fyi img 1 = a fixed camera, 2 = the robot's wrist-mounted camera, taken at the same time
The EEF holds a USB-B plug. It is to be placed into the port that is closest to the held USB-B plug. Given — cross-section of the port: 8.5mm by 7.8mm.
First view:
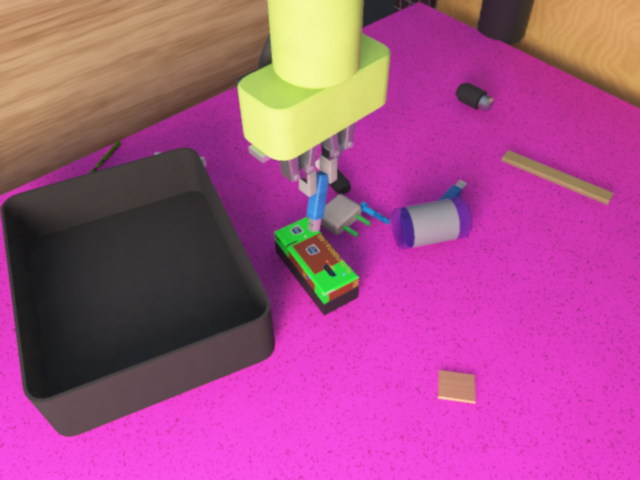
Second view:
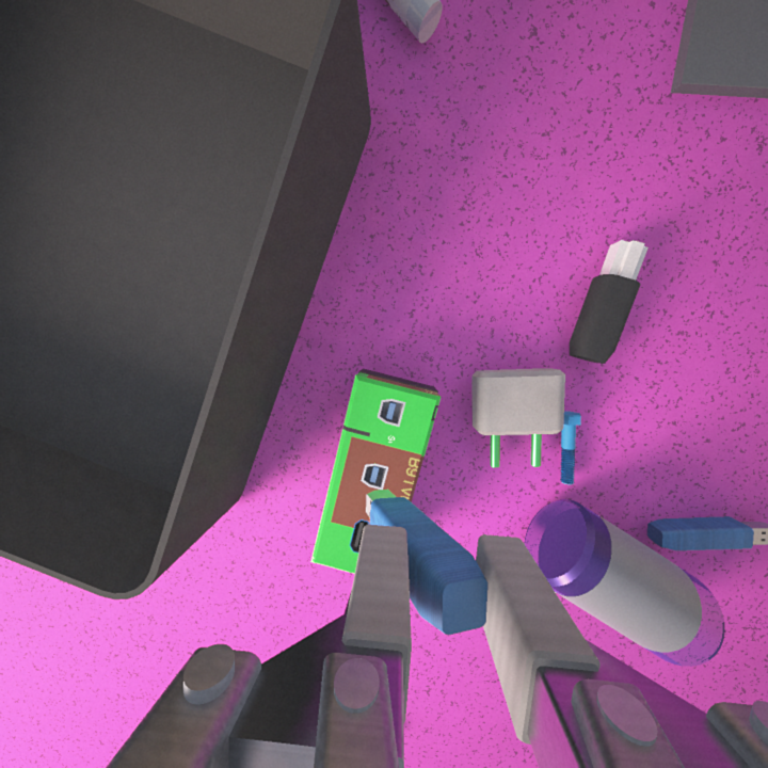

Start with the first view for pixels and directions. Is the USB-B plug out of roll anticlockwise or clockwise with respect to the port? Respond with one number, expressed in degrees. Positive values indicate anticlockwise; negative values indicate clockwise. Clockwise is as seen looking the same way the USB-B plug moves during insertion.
+10
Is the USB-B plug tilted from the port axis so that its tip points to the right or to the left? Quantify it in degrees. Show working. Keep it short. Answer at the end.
Tip at [313, 229]
50 mm back along its center line: [320, 174]
If it were straight, that would be at [312, 186]
The difference has a component of 9.4 px to the right
At about 1.26 px/mm, that's 9.4 / 1.26 = 7.5 mm
Its rear end leans asin(7.5 / 50) = 9° that way, so its tip points to the left
Final answer: 9 degrees left
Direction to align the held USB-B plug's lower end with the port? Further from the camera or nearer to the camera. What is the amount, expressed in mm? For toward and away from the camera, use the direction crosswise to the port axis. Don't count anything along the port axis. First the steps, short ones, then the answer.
The first view: tip at [313, 229], port at [312, 249]
The second view: tip at [376, 502], port at [374, 475]
Let g be the gap along the axis, d the offset away from the first view's camera, and s the offset to the right in the first view
s ≈ 1.0 mm
In the first view it looks 17.1 mm out along the axis: 0.65 g + 0.76 d = 17.1
In the second view it looks 8.0 mm out along the axis: 0.41 g - 0.75 d + 0.51 s = 8.0
Solving: g = 23.2 mm, d = 2.7 mm
Final answer: 2.7 mm nearer
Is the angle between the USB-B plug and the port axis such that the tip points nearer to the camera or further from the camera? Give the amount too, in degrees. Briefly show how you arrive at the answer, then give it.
If it were straight, the USB-B plug would be seen about 42° from end-on
It's seen about 64° from end-on
Its rear end leans 64 - 42 = 22° further from the camera, so its tip points nearer to the camera
Final answer: 22 degrees nearer
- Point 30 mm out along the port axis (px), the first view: [311, 226]
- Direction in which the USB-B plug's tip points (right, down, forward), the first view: [-0.13, 0.88, 0.46]
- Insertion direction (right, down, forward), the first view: [0.01, 0.66, 0.75]
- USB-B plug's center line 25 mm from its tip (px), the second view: [405, 536]
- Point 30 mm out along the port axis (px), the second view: [366, 517]
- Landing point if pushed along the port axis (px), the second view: [380, 472]
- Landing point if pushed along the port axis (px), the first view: [313, 247]
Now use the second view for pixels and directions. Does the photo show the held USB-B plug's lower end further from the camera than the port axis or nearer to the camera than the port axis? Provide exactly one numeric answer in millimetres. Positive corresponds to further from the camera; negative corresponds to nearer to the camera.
-1.7
